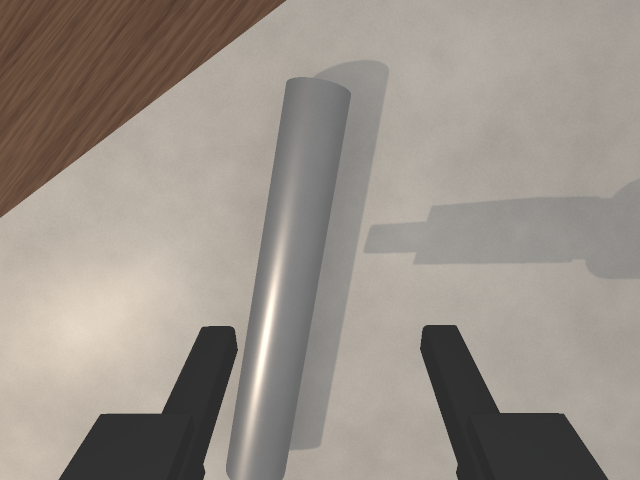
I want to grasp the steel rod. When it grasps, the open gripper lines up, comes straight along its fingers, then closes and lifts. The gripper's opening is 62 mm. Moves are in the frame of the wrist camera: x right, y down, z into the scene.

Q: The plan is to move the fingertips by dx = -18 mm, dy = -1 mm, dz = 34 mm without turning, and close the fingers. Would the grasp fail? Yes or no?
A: Yes

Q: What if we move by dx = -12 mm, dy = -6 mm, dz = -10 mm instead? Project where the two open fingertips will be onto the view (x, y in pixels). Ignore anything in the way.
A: [193, 326] and [392, 325]
